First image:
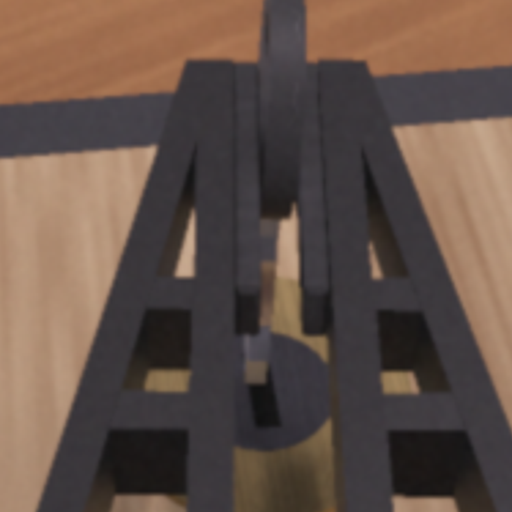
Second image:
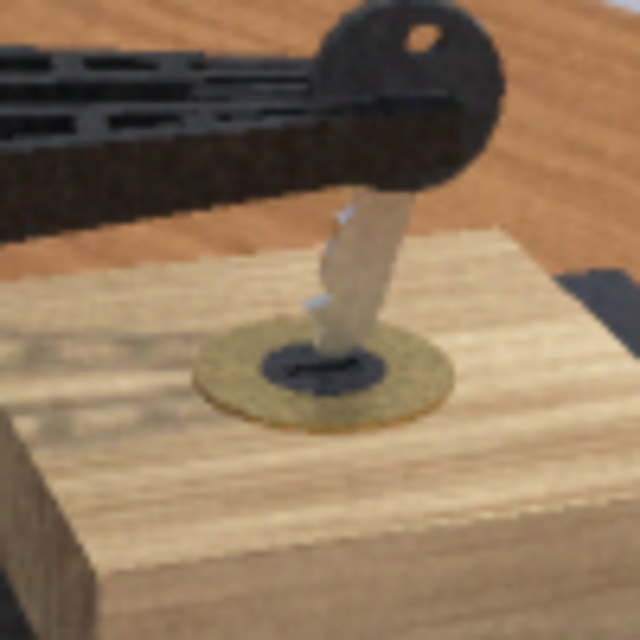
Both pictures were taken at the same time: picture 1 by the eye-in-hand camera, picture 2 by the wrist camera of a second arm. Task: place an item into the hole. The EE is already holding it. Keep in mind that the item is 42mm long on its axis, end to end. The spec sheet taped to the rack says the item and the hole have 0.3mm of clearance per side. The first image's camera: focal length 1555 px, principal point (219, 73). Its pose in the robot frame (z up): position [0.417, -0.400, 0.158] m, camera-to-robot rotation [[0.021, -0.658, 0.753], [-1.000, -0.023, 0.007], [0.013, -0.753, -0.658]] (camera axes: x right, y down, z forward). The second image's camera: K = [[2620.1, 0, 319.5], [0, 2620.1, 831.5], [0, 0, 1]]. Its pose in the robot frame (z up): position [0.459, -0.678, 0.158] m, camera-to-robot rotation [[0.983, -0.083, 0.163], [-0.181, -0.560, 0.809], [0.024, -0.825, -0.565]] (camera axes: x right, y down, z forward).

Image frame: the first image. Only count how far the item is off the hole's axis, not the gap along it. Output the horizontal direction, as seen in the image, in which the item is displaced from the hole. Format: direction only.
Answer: left
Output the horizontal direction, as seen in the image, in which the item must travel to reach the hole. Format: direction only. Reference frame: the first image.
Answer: right
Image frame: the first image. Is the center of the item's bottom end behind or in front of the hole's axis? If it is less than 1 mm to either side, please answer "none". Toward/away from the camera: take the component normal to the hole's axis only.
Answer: none
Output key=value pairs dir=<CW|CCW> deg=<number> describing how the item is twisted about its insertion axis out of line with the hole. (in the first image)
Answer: dir=CW deg=8
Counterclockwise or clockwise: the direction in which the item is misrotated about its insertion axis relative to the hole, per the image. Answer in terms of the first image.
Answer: clockwise
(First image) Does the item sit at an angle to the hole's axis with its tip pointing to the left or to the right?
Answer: Left
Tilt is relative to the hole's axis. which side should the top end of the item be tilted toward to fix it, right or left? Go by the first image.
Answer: left
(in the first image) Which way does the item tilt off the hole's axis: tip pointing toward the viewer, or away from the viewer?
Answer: Toward
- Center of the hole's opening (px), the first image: (261, 389)
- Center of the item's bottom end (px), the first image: (254, 374)
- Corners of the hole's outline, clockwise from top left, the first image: (242, 353), (267, 350), (282, 426), (255, 429)
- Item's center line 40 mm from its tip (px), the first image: (285, 11)
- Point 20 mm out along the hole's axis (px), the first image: (268, 254)
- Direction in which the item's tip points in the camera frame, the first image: [-0.06, 0.89, 0.45]
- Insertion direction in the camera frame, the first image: [-0.01, 0.75, 0.66]
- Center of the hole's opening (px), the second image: (323, 368)
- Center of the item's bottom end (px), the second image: (325, 350)
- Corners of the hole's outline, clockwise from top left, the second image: (280, 368), (358, 358), (366, 367), (288, 377)
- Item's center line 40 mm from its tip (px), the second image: (429, 17)
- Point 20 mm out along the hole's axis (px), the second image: (328, 201)
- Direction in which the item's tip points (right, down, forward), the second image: [-0.28, 0.80, 0.54]
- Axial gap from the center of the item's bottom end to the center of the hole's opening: 1.8 mm
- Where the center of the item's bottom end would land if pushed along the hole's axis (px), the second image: (325, 365)
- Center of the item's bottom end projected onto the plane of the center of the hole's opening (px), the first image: (254, 386)
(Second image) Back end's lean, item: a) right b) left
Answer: a
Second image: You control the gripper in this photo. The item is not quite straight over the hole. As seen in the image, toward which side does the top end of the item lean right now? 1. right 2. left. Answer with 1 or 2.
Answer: 1
